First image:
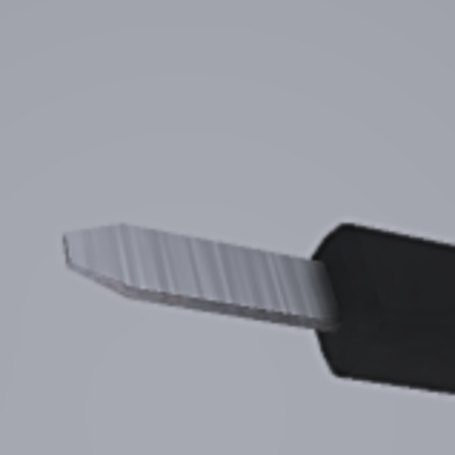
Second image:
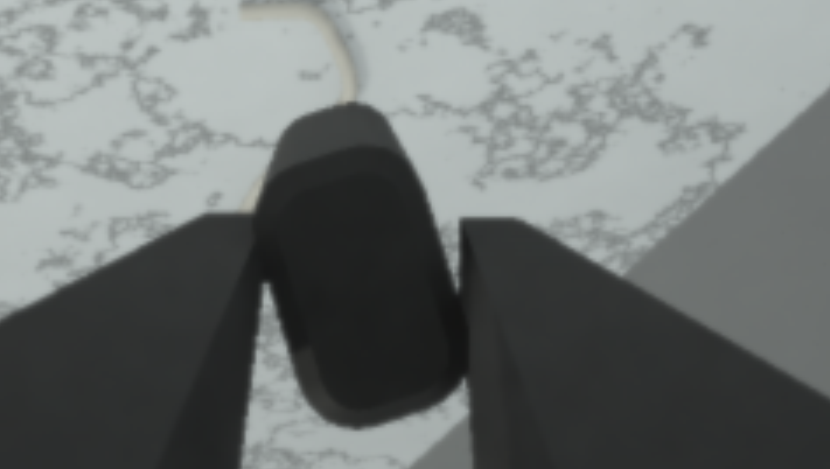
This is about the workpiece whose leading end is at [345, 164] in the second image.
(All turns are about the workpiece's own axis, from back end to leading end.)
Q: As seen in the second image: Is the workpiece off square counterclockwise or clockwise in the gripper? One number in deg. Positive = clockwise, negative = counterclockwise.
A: -19

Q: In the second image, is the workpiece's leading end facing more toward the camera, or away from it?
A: away

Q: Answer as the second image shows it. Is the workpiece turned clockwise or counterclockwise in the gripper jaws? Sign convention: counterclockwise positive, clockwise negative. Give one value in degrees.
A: 19

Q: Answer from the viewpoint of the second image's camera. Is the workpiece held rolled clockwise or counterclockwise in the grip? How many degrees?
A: counterclockwise, 19°

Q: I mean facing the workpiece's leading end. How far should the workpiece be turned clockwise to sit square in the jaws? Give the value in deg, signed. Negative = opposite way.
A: -19
